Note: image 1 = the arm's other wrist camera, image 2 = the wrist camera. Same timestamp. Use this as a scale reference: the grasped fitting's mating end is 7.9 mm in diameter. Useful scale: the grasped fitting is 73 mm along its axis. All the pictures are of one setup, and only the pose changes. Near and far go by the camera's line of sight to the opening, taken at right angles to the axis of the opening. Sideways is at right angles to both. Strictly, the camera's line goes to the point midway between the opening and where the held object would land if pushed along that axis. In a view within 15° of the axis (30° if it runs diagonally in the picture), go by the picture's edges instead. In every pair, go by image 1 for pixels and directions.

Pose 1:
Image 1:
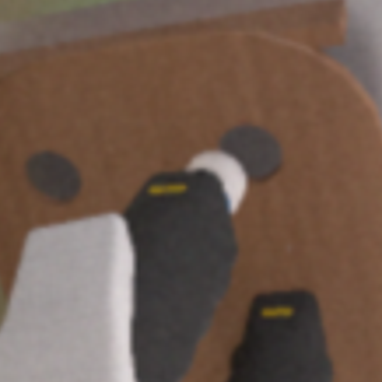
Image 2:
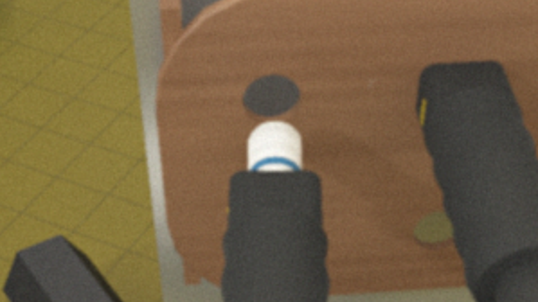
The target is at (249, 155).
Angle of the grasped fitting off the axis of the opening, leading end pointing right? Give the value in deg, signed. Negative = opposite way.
+6
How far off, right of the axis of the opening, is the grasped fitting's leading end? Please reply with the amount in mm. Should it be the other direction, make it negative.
-3
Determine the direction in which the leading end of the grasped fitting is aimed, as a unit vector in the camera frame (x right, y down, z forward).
[0.30, -0.38, 0.87]

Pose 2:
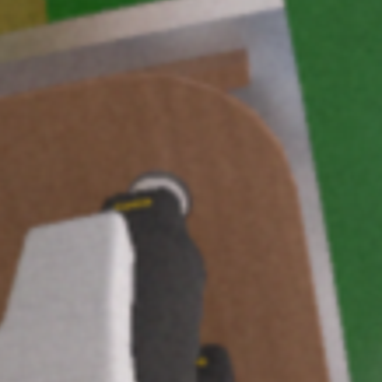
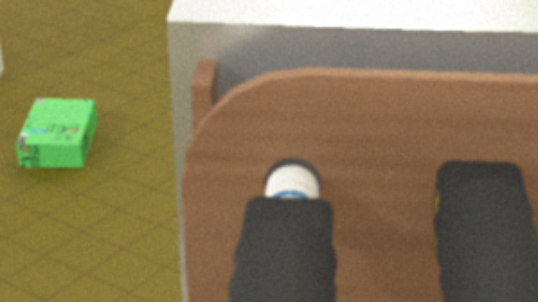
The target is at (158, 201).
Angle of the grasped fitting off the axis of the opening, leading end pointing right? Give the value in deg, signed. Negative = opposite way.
0
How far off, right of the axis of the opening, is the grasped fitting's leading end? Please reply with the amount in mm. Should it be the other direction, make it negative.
0
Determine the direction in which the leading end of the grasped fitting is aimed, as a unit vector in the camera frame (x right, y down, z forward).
[0.09, -0.29, 0.95]

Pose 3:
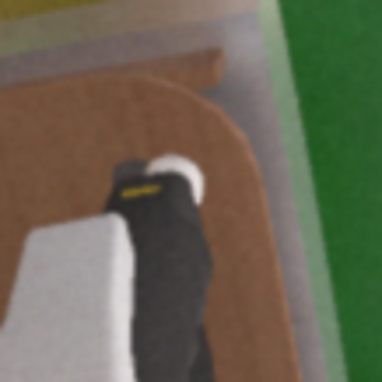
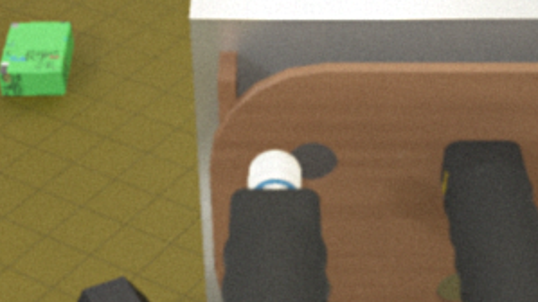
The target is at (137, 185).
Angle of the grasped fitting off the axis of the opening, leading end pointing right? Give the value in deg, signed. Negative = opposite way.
-2
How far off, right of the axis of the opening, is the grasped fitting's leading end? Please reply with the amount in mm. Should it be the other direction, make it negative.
+4
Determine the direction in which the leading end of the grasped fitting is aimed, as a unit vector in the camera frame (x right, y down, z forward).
[0.15, -0.36, 0.92]
